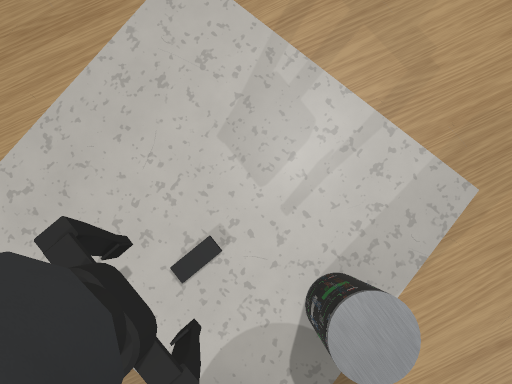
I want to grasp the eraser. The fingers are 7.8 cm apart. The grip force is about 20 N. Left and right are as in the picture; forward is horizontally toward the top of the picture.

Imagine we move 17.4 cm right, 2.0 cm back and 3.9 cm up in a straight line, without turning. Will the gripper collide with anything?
Yes.
